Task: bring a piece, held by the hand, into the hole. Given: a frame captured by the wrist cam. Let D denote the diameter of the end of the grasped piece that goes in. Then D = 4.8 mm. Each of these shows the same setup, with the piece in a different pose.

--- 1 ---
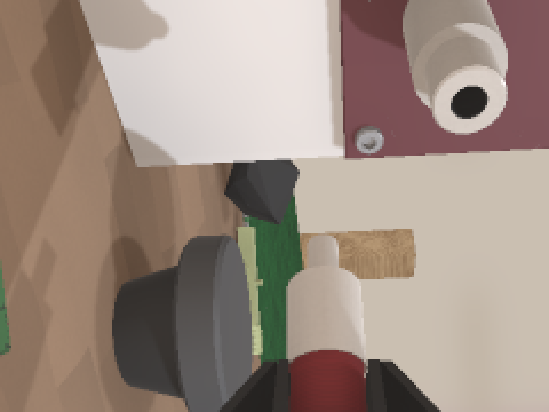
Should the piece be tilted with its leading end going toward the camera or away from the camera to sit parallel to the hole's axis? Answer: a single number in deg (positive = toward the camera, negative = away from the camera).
-6
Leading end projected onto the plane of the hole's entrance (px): (322, 180)

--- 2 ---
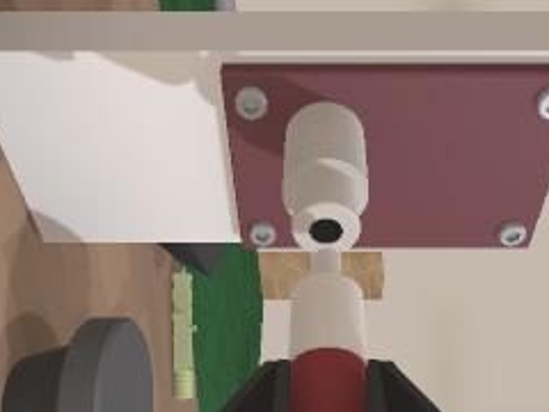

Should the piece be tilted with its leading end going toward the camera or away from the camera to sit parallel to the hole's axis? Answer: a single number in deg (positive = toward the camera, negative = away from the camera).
0
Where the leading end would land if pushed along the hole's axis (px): (325, 231)

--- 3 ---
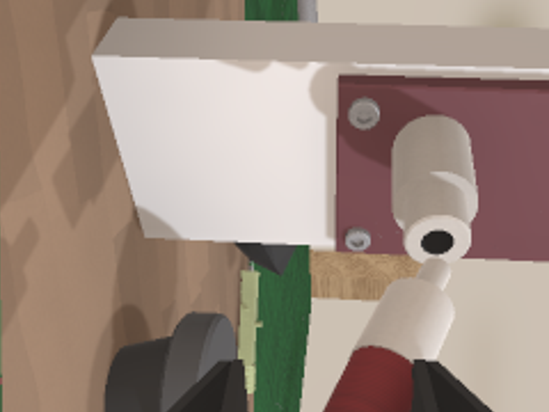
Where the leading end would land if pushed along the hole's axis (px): (434, 227)

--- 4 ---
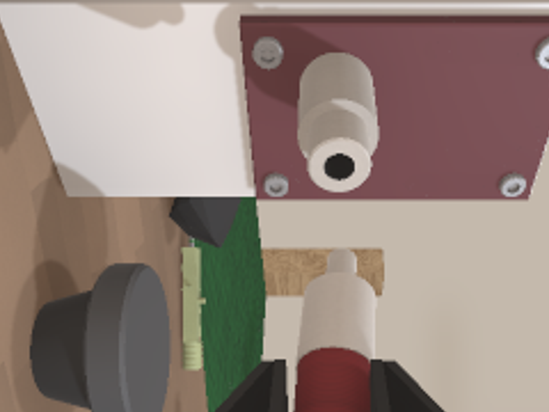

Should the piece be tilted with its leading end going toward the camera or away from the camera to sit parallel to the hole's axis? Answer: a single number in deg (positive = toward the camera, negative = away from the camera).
0
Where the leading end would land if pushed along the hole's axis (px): (339, 179)

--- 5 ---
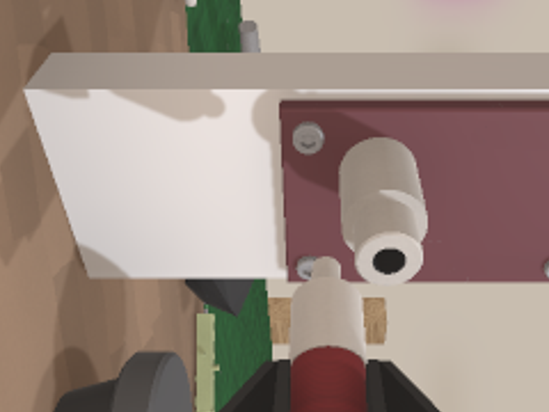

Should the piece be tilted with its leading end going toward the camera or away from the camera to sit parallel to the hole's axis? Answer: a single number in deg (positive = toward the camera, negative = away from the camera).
0
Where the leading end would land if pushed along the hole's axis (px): (325, 256)

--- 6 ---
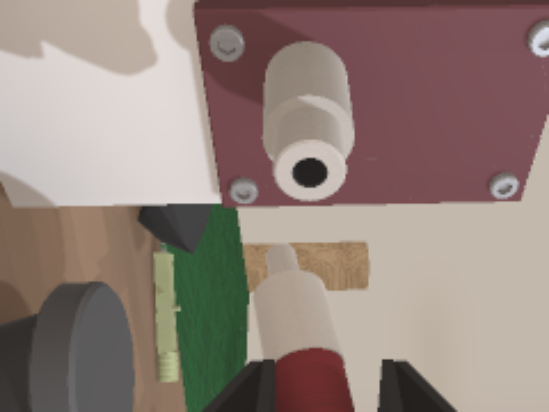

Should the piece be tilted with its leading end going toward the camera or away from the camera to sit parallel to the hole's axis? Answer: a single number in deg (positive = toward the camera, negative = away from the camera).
-3
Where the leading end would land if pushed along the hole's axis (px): (280, 215)
